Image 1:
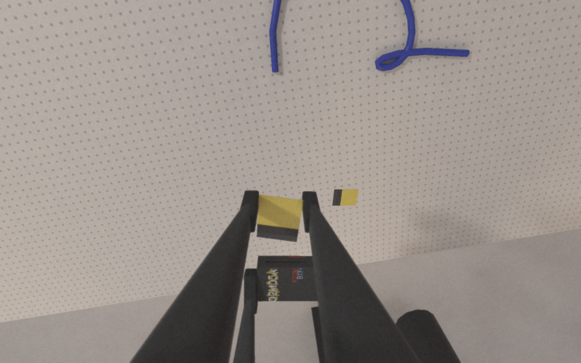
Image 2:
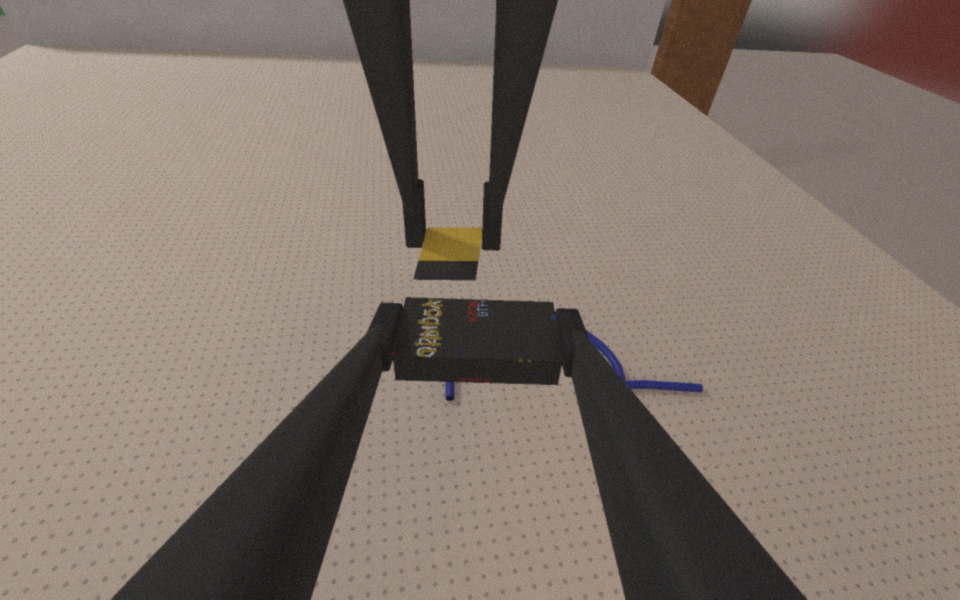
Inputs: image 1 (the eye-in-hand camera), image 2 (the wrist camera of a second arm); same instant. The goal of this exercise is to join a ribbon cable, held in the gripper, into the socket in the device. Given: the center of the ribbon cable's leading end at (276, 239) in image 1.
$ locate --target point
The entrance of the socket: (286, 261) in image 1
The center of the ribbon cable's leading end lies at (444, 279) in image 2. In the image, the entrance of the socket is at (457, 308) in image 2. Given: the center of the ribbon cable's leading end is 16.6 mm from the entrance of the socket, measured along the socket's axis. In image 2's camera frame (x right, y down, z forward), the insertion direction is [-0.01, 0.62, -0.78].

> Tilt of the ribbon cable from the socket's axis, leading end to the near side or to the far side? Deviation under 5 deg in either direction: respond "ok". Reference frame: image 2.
far side
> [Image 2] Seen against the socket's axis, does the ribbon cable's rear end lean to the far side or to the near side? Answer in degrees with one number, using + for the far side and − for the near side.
-9
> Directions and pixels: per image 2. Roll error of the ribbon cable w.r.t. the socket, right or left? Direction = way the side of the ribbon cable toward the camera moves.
left
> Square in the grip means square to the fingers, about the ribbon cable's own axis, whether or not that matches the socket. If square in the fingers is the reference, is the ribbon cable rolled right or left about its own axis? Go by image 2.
left
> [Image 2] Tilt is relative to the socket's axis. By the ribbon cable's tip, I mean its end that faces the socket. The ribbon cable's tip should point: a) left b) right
b
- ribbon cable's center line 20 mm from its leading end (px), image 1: (279, 212)
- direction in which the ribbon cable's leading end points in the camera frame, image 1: [-0.11, 0.83, 0.55]
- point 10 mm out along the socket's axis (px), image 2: (459, 291)
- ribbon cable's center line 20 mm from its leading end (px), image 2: (451, 244)
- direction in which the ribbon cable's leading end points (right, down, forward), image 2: [-0.09, 0.73, -0.68]
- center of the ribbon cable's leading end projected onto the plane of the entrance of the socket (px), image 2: (440, 308)
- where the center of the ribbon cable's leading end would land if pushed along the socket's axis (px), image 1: (276, 261)
